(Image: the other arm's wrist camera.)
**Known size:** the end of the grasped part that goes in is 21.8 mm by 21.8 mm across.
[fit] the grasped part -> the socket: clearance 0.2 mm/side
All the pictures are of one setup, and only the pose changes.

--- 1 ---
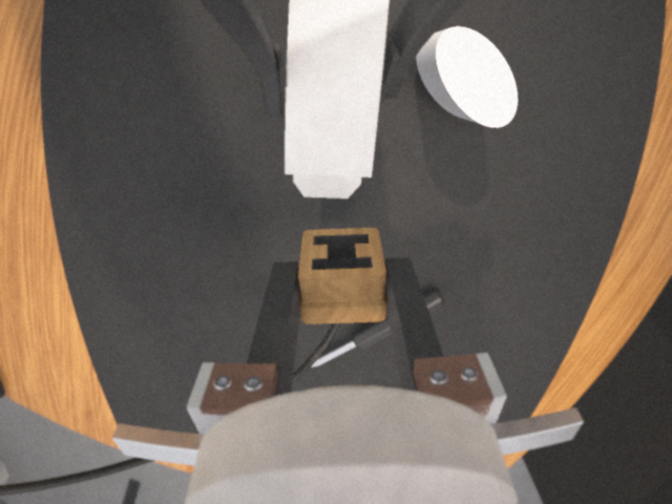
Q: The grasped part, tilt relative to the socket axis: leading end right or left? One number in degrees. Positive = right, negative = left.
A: -6
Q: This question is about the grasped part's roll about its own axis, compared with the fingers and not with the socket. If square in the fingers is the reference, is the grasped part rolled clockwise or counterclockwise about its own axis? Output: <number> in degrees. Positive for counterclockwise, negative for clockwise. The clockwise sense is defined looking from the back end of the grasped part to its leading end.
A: -12
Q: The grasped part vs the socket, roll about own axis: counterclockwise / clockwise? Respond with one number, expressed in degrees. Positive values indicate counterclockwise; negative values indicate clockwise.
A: 2

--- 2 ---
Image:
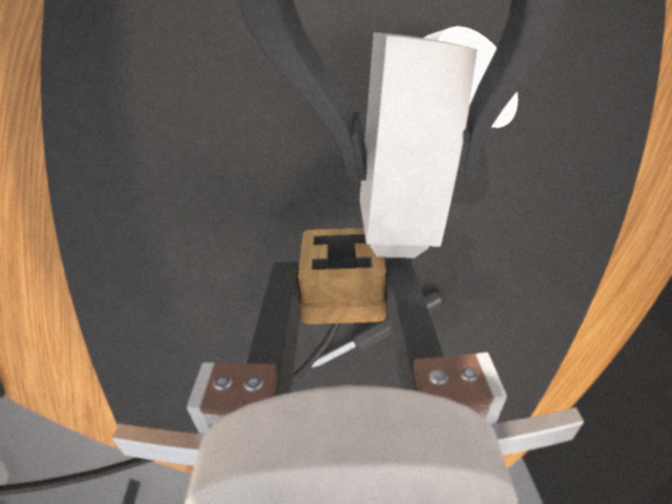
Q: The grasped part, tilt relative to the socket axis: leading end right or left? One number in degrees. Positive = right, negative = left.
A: -5
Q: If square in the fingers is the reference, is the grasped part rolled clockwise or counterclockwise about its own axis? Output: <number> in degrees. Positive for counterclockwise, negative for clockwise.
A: 11
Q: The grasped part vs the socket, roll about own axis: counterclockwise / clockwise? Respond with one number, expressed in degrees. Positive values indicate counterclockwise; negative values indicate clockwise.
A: 1

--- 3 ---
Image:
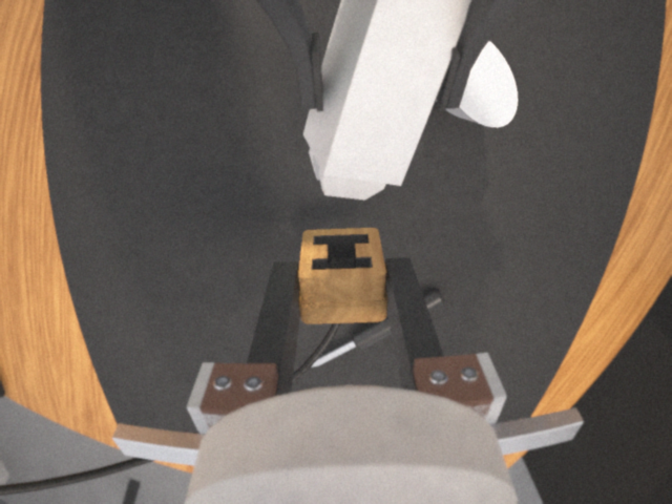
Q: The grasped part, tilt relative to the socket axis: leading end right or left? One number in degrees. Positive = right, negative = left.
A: -18
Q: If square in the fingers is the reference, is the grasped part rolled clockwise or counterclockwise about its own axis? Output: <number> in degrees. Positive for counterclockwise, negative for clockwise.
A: 15
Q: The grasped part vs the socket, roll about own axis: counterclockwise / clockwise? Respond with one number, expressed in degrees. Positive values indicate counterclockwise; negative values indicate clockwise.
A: 15

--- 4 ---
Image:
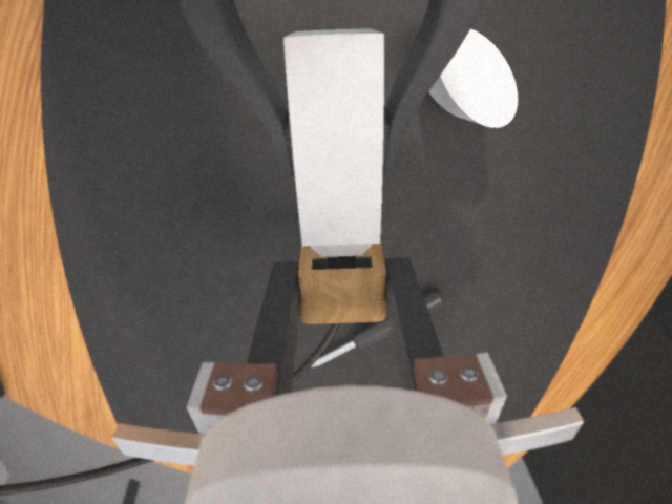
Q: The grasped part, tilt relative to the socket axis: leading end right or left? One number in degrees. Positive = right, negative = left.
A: 0
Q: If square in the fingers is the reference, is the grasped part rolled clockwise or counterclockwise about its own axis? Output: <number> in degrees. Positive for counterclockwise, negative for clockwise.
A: 0
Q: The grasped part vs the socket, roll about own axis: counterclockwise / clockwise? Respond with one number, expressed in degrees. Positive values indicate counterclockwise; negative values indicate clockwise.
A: 0

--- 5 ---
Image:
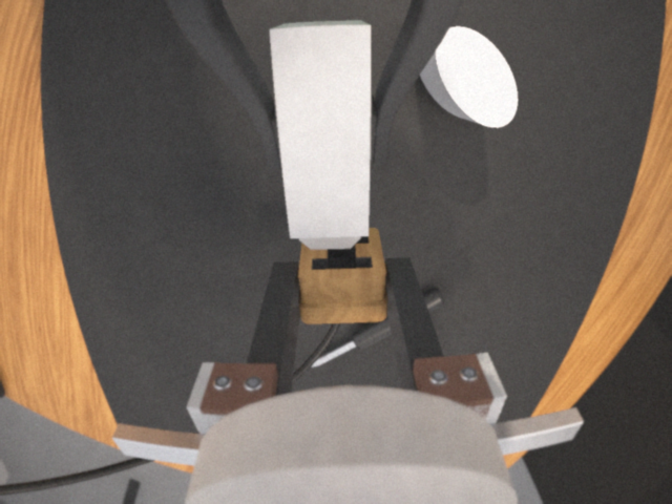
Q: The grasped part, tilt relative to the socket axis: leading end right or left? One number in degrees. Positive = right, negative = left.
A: 0
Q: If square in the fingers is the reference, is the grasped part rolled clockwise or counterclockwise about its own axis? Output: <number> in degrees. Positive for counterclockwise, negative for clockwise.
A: 0
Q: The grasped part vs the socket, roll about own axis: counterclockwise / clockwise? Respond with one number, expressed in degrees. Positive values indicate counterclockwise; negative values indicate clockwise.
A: 0

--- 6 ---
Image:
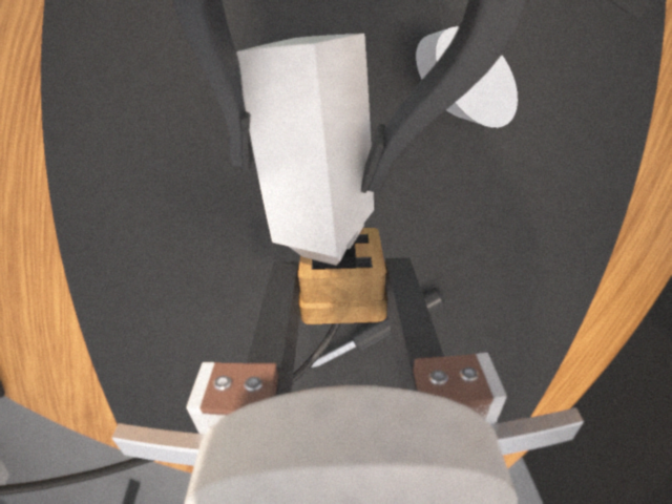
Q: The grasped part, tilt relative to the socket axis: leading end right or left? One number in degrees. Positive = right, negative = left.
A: 3
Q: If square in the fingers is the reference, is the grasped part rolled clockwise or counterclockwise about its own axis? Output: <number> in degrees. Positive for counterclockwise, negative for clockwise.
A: -24
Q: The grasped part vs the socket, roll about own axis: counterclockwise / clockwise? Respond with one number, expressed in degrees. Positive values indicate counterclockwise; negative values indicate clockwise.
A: -27

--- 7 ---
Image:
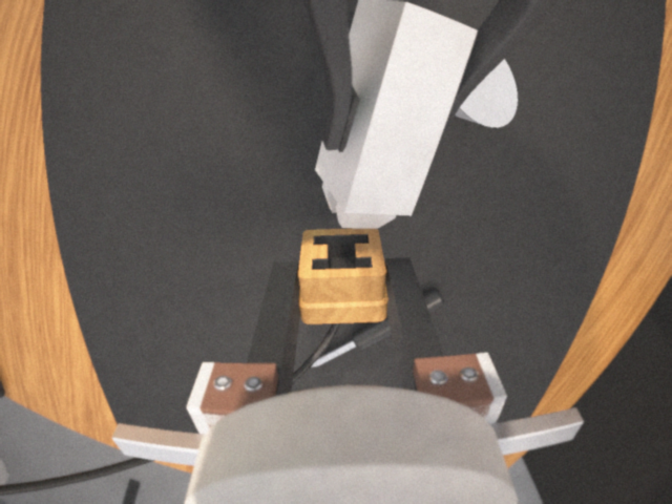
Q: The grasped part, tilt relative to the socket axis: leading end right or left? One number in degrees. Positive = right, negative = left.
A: -16
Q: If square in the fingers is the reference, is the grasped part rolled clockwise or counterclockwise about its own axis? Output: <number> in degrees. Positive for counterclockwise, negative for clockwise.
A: 0
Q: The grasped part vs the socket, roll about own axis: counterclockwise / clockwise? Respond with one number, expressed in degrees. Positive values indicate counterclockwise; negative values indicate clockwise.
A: 19

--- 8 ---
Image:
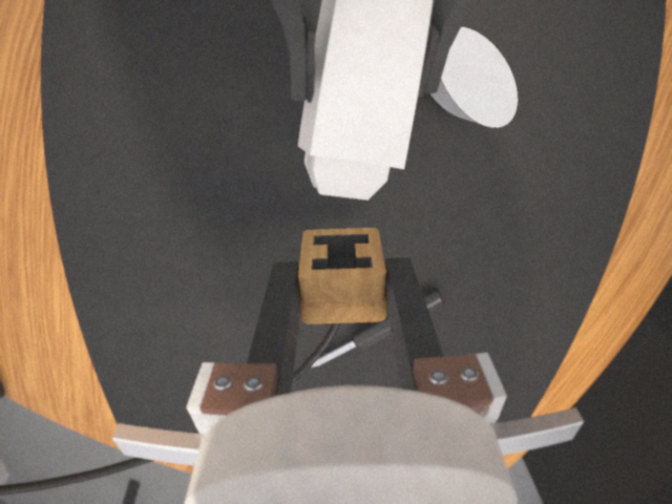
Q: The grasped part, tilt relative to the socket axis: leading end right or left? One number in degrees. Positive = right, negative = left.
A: -11
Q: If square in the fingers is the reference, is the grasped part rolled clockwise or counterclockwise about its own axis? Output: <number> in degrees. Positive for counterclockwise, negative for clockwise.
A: 2
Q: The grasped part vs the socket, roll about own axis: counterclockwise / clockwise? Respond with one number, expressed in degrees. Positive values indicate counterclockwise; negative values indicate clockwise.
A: 10
